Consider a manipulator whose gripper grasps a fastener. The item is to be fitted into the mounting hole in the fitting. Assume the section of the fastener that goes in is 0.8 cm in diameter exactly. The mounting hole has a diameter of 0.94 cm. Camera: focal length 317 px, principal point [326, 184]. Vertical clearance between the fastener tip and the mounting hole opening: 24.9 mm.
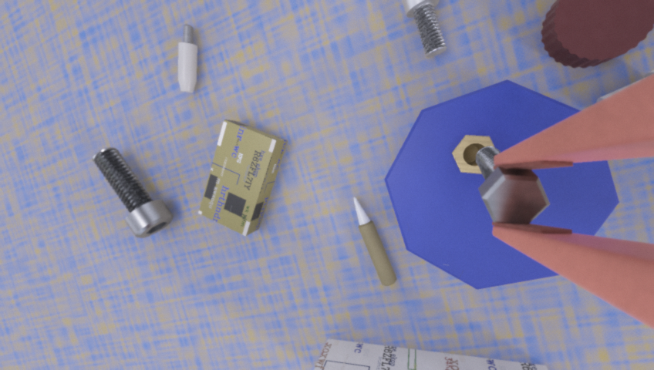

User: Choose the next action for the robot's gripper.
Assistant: Tilt the fastener's rear end 14 deg up in the image, pivoting on its leading end. Then guide it straight in.

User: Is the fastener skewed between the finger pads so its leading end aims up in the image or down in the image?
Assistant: up
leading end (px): [488, 157]
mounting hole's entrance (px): [475, 154]
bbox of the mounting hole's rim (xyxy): [463, 143, 487, 165]
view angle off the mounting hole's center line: 9 deg
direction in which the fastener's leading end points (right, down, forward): [0.28, -0.36, 0.89]
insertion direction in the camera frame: [0.28, -0.12, 0.95]
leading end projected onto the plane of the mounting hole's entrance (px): [475, 154]
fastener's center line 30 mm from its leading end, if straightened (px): [513, 161]
